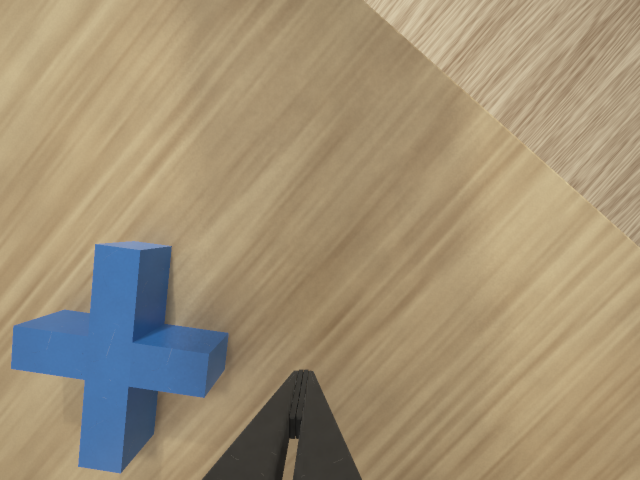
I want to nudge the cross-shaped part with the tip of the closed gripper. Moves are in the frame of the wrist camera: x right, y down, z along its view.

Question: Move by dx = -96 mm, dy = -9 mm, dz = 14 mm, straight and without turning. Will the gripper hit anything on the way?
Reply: Yes.
